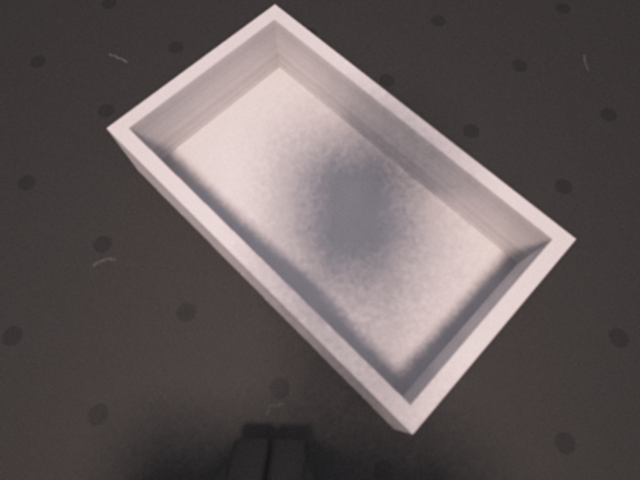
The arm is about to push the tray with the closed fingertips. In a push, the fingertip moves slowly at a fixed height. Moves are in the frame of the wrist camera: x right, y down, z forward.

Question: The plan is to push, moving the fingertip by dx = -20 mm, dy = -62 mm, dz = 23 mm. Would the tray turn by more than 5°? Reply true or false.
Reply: true

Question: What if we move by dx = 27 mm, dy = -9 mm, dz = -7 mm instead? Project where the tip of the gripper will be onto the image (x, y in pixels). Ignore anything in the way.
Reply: [386, 436]
